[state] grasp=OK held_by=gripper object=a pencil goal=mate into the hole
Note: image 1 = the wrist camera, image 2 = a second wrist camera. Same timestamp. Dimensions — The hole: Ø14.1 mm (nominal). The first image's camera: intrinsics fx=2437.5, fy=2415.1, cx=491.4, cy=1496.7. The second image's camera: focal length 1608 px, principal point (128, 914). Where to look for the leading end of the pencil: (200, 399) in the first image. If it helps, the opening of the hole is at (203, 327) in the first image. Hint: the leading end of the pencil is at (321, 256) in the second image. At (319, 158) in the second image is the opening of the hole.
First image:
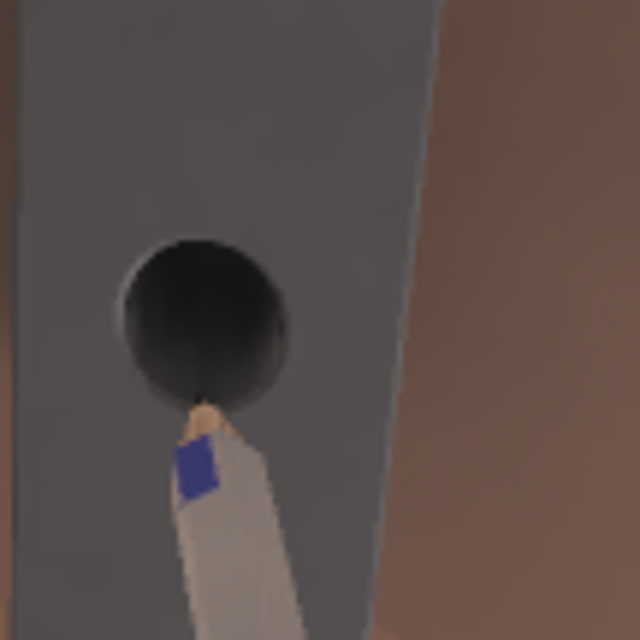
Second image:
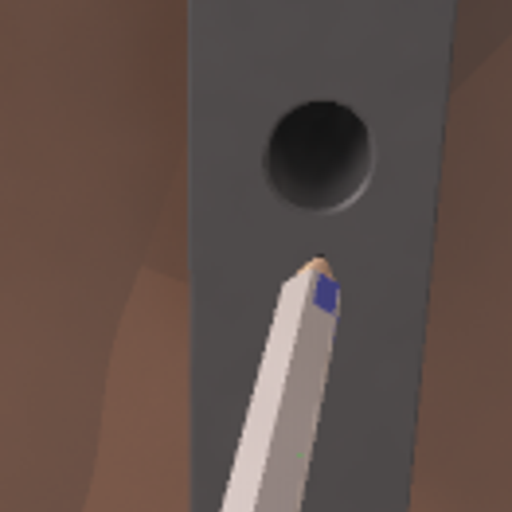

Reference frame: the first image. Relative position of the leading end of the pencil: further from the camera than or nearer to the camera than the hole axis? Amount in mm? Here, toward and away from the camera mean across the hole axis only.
nearer, 3 mm
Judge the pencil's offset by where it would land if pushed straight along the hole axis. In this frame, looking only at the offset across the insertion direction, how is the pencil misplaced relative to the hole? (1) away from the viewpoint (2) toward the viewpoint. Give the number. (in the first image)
2
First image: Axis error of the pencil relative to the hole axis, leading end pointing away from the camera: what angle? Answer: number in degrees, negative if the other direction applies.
-1
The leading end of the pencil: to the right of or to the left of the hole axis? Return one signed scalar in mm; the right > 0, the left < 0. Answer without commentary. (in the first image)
1
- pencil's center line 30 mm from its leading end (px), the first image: (236, 571)
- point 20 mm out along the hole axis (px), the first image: (192, 412)
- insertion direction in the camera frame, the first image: [-0.04, -0.70, 0.71]
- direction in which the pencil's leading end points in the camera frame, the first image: [-0.17, -0.72, 0.67]
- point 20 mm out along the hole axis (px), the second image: (326, 212)
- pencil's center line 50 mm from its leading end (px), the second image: (279, 434)
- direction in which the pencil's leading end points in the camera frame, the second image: [0.17, -0.66, 0.73]
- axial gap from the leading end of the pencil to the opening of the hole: 26 mm
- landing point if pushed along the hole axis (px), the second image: (312, 183)
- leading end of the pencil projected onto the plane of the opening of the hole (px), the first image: (213, 290)
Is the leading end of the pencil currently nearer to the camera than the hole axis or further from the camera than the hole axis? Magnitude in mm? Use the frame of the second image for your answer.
further, 3 mm
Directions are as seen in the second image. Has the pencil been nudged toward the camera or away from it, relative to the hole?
Away from it
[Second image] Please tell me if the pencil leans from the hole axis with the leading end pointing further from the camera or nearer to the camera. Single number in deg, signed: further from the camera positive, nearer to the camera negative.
3
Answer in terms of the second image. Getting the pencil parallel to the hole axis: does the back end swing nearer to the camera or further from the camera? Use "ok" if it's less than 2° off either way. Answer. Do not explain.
further
